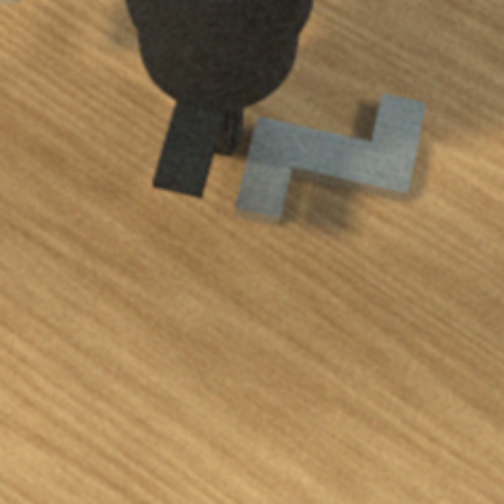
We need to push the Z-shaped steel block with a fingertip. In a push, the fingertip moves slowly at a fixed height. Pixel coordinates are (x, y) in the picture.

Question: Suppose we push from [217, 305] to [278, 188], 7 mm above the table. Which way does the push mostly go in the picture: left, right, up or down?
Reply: up

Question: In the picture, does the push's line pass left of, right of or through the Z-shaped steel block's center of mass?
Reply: Left of it

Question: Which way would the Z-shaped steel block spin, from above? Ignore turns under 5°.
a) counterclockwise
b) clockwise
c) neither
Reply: b
